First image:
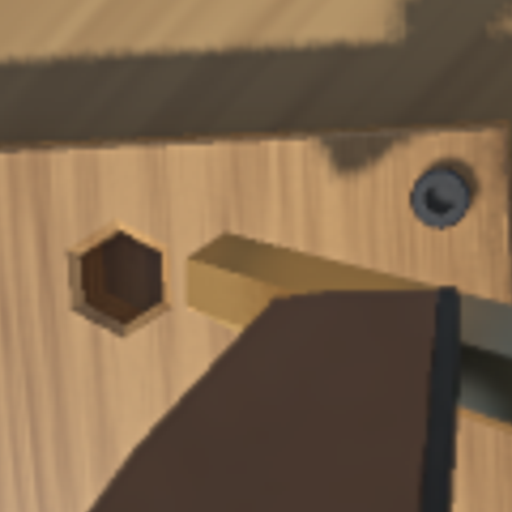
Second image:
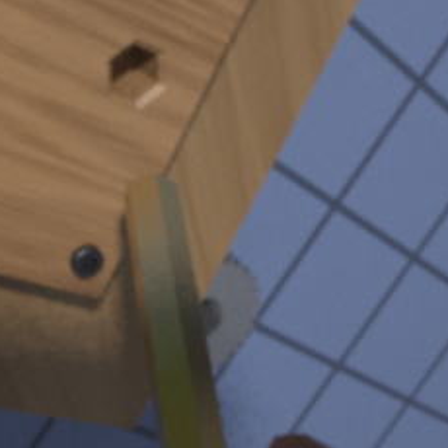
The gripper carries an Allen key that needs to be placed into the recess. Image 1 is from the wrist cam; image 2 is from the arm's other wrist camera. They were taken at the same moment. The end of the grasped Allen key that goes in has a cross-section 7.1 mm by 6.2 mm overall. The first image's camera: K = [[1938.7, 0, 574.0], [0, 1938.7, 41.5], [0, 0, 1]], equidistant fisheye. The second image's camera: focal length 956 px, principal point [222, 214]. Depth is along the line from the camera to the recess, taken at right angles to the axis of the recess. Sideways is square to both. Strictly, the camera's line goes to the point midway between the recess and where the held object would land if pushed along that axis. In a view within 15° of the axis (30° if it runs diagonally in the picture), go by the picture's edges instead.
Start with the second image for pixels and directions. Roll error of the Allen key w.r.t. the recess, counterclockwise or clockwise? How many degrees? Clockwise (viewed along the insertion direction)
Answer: 3° clockwise

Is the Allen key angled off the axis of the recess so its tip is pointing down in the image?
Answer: No
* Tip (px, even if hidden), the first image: [223, 279]
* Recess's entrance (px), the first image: [119, 278]
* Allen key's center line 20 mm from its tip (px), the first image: [333, 314]
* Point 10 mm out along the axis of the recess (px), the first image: [89, 294]
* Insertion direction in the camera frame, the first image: [0.00, 0.00, 1.00]
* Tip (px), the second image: [149, 188]
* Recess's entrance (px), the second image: [137, 75]
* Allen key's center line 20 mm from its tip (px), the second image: [172, 327]
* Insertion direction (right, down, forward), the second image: [-0.50, -0.41, 0.77]
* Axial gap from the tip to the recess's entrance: 12.7 mm
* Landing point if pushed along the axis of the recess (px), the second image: [108, 151]
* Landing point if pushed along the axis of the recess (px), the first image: [251, 259]
